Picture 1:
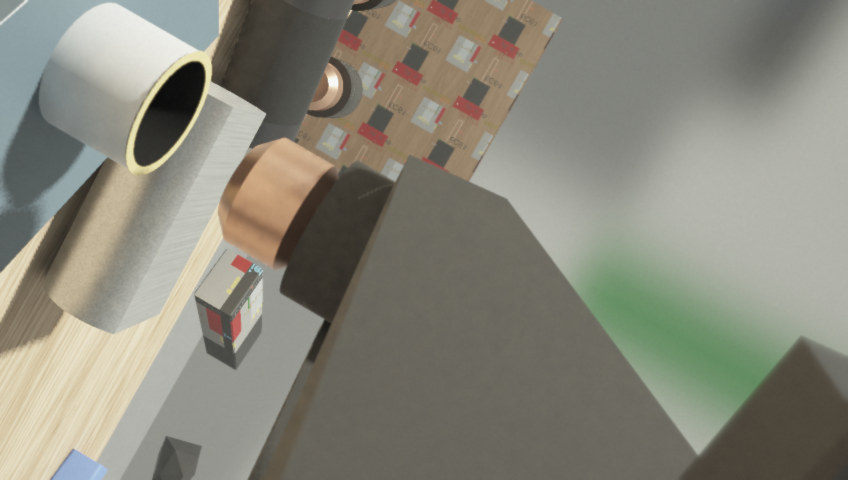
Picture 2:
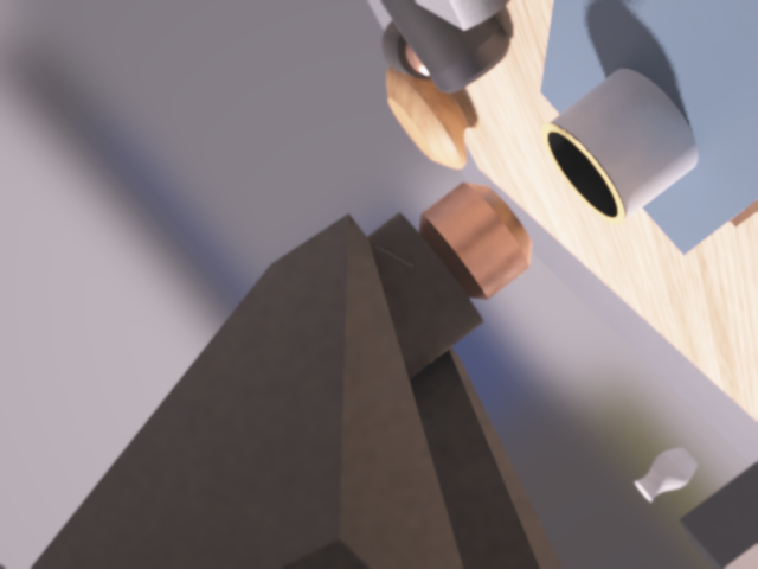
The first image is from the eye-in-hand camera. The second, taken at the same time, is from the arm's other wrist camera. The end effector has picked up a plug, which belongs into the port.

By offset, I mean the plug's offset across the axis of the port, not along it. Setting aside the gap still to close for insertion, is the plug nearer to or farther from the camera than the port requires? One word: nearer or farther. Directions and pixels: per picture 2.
nearer
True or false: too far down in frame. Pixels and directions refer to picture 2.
False
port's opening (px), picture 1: x=170, y=114
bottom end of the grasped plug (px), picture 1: x=241, y=181
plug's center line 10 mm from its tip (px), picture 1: x=298, y=214
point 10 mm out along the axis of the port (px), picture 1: x=227, y=146
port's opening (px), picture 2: x=581, y=174
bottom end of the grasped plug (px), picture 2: x=507, y=215
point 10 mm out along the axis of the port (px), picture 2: x=534, y=211
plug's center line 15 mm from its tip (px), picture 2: x=436, y=270
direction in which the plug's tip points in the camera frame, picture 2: [0.79, -0.61, -0.02]
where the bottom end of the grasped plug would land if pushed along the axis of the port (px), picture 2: x=577, y=162
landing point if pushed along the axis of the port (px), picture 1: x=159, y=133
